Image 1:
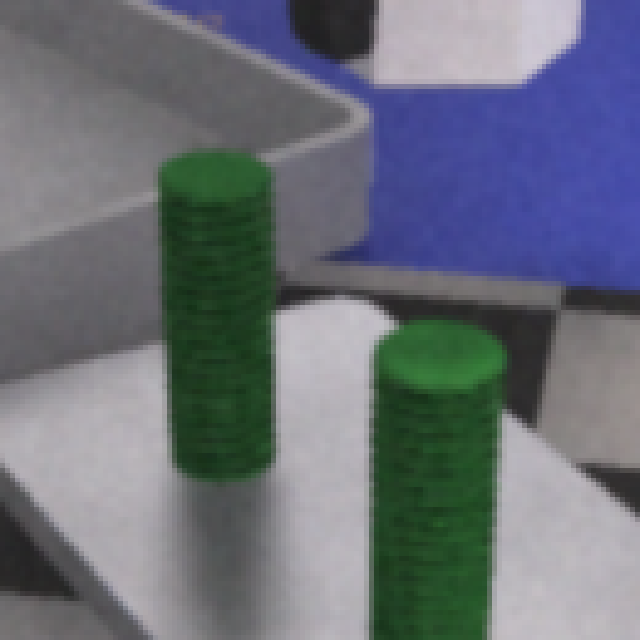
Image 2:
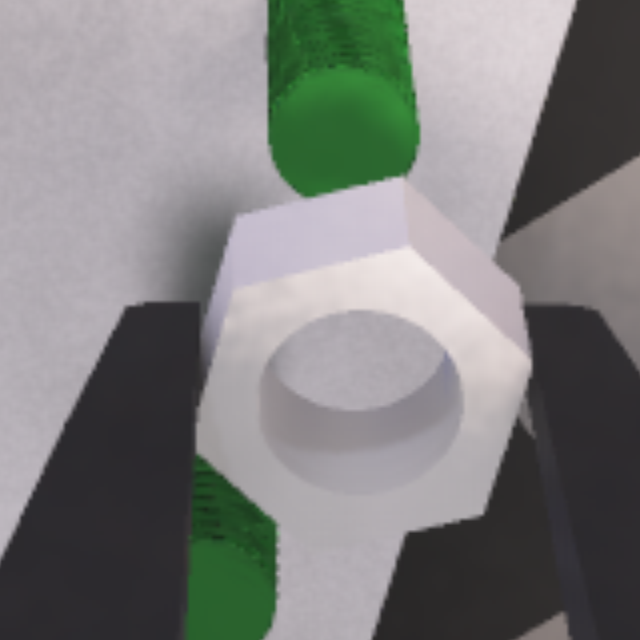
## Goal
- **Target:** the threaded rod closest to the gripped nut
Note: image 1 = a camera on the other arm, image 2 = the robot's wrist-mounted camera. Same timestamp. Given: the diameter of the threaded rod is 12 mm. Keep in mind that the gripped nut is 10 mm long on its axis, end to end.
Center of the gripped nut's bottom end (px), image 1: (440, 42)
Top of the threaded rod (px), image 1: (439, 350)
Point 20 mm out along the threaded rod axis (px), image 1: (446, 136)
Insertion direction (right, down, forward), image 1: [-0.05, 0.83, 0.56]
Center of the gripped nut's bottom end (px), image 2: (354, 323)
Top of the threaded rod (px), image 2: (344, 139)
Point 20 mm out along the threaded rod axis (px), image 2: (351, 256)
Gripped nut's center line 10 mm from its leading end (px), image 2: (360, 402)
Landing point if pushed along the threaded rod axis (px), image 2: (343, 151)
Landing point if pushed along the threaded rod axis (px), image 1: (430, 346)
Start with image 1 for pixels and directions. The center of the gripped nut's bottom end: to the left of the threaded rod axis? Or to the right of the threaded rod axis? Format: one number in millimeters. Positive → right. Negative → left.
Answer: -1
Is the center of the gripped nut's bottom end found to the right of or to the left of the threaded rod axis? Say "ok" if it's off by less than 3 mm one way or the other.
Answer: ok
